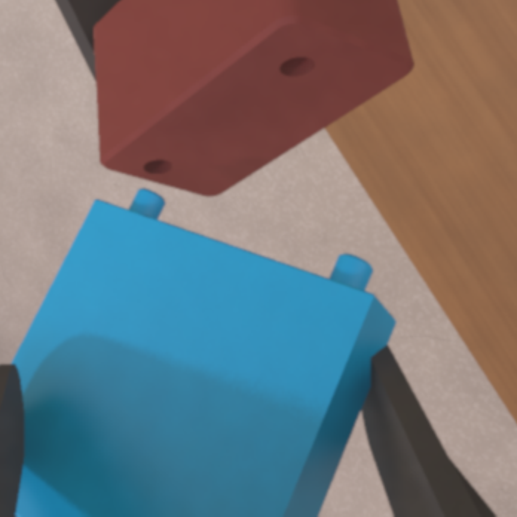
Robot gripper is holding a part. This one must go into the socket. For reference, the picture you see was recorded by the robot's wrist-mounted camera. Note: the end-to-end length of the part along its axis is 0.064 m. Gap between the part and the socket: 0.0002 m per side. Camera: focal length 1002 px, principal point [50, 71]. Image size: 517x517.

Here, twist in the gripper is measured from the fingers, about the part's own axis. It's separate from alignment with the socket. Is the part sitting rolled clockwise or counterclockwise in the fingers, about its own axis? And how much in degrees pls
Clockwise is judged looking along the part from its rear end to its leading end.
Counterclockwise, 28°

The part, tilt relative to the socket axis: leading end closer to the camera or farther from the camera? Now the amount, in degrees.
Closer, 9°

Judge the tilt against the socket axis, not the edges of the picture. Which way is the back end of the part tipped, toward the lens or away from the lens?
Away from the lens

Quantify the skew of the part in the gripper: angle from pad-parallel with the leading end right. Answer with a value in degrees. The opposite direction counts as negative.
30

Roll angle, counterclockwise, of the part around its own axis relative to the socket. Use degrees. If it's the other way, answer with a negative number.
-27

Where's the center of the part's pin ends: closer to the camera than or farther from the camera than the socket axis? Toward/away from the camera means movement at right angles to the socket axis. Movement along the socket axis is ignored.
Closer

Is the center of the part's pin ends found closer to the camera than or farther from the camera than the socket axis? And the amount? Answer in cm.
Closer, 0.31 cm

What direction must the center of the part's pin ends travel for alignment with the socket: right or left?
Left

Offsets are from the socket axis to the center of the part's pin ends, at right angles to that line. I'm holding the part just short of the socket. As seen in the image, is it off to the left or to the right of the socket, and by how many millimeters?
To the right, 2.1 mm
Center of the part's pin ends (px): [246, 224]
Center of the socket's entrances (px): [222, 120]
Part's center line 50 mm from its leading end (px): [128, 480]
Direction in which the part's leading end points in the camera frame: [0.46, -0.84, 0.27]
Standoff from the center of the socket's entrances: 2.46 cm
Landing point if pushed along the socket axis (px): [231, 111]
